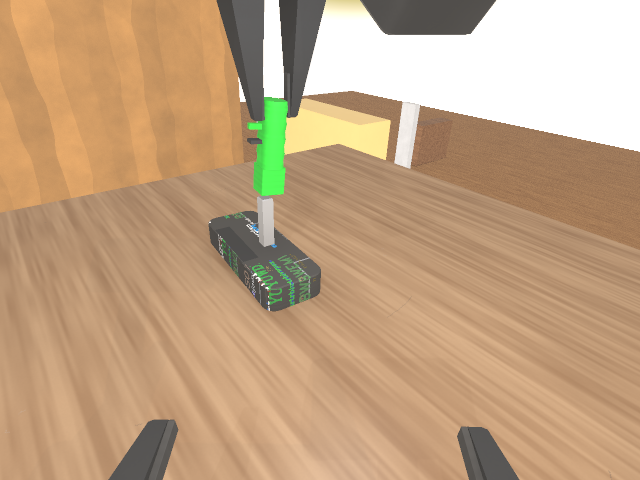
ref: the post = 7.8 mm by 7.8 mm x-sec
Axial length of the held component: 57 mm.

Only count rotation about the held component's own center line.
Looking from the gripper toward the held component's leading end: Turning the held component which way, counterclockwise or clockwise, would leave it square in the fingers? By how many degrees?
Counterclockwise, 4°

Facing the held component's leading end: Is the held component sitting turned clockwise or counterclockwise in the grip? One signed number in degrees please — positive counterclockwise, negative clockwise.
4
